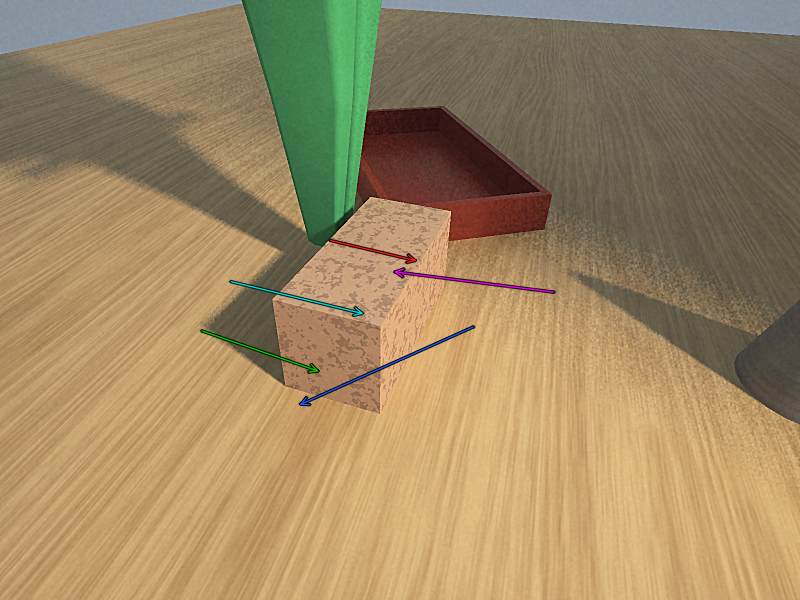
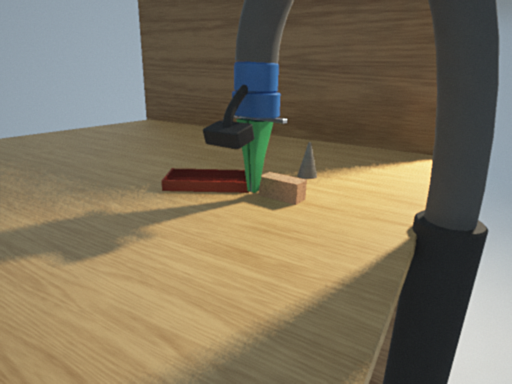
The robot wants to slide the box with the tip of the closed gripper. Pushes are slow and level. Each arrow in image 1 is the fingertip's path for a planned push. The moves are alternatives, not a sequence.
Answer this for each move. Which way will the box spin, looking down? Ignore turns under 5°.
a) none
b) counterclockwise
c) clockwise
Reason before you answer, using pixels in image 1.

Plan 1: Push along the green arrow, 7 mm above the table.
Center of mass: [374, 291]
Path: [201, 330] to [317, 370]
Looking along the push, its line passes 34 mm right of the center of mass.
Pushing on the right turns it counterclockwise.
Answer: b

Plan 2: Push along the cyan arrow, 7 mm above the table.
Center of mass: [374, 291]
Path: [230, 281] to [362, 313]
The line of the push goes through the center of mass.
That leaves almost no lever to turn it.
Answer: a
